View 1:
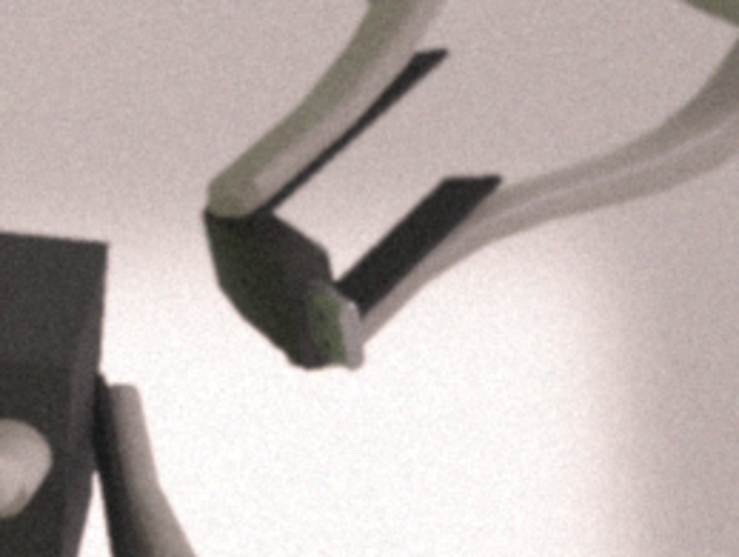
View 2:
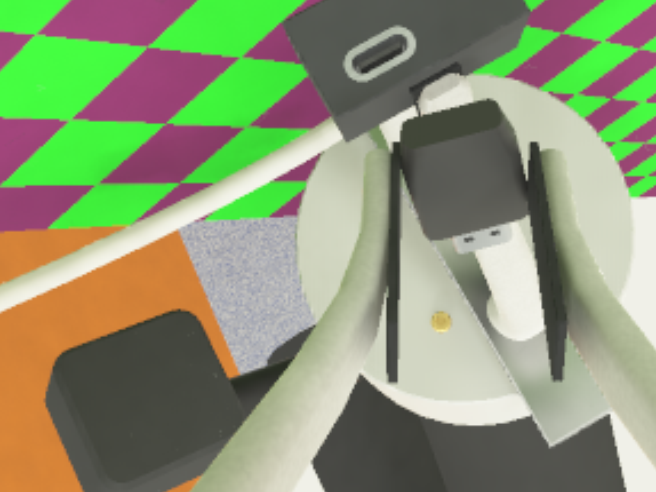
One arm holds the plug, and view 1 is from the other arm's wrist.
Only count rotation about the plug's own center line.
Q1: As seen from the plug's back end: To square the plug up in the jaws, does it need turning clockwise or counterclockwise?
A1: clockwise

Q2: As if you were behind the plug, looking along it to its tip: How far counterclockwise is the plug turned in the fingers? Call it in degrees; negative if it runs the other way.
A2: 10

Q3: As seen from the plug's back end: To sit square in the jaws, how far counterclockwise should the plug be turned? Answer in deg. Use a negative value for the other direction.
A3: -10
